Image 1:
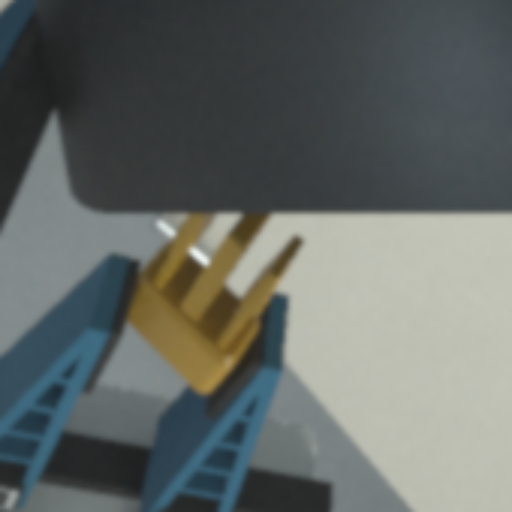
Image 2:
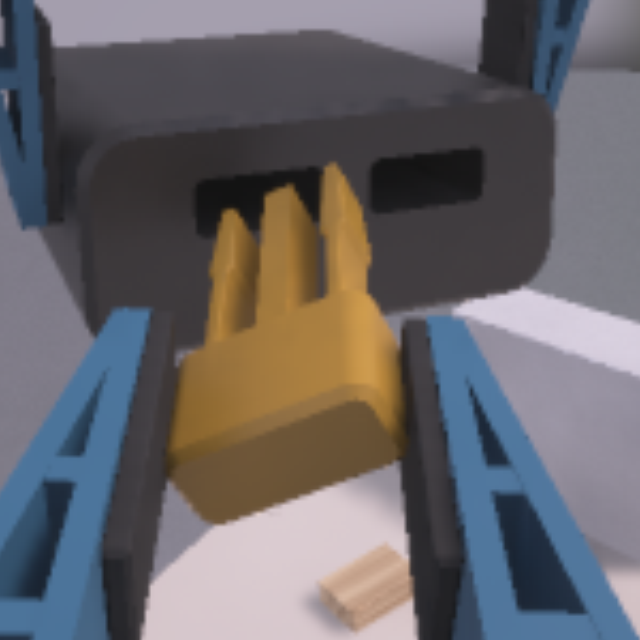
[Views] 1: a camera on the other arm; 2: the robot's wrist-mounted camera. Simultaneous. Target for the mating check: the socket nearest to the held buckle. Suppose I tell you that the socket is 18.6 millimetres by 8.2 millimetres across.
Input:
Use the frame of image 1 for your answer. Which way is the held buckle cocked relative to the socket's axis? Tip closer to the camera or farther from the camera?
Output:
closer
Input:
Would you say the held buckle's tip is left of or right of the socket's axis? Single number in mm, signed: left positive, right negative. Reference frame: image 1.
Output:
0.3
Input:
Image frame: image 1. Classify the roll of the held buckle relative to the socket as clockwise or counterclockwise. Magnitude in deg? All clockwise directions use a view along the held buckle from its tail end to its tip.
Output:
29 degrees counterclockwise
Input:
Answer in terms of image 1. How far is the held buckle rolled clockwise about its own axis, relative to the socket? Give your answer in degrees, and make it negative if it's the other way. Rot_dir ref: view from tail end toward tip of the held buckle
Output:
-29
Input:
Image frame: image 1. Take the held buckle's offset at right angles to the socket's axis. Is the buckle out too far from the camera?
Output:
No
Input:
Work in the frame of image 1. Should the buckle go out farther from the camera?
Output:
Yes
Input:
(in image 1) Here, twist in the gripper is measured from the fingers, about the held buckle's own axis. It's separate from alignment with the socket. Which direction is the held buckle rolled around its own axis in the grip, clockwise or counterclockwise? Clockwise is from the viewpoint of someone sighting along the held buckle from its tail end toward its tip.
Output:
counterclockwise
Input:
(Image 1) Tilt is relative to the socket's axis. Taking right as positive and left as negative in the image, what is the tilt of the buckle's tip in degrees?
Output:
19°
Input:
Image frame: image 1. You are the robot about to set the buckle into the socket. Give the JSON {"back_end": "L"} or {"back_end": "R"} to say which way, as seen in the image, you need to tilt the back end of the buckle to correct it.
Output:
{"back_end": "R"}
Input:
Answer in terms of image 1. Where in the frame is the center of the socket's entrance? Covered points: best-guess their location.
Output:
(248, 154)
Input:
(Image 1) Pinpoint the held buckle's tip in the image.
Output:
(250, 223)
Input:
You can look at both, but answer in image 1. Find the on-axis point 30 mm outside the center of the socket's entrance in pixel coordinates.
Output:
(256, 298)
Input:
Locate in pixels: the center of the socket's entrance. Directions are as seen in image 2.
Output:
(260, 202)
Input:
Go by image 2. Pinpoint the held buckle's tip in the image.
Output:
(291, 210)
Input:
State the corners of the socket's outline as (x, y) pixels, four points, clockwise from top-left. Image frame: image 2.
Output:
(193, 180), (323, 165), (324, 222), (196, 239)
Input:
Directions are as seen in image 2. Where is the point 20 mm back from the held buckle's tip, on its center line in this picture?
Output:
(288, 307)
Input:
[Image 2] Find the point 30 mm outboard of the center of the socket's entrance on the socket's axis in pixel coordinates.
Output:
(353, 274)
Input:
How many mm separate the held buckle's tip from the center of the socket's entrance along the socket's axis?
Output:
11.3 mm
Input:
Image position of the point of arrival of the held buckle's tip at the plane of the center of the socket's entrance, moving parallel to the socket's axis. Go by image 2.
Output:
(260, 187)
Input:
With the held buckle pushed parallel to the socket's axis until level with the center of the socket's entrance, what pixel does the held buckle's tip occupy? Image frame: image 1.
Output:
(247, 164)
